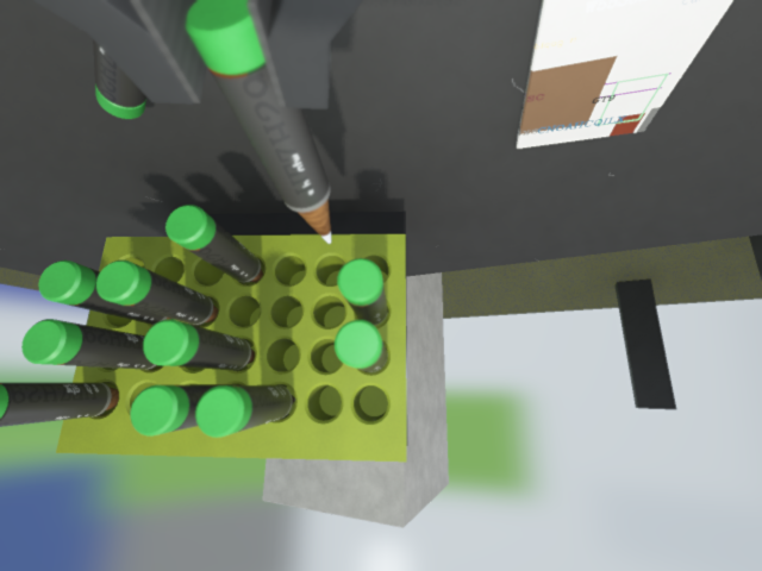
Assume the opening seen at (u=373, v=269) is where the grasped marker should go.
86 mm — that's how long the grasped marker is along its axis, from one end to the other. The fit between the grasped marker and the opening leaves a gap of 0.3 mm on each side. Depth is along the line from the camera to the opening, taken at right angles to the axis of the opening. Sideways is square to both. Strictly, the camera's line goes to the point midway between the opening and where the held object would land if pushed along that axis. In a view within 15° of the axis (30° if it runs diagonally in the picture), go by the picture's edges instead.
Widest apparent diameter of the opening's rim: 31 px
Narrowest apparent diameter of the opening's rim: 30 px
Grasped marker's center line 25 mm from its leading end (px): [312, 204]
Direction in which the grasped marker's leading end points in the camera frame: [0.11, 0.41, 0.91]
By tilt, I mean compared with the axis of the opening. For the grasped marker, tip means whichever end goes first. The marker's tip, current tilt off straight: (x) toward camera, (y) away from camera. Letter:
x
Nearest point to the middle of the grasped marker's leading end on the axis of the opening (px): [365, 237]
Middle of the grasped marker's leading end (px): [329, 241]
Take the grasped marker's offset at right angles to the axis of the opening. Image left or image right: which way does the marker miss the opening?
Image left
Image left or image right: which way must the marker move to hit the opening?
Image right
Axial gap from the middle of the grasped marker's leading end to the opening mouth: 42.0 mm
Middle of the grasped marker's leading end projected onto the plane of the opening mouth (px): [344, 272]
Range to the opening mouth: 18.6 cm
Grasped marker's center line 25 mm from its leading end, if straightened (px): [315, 213]
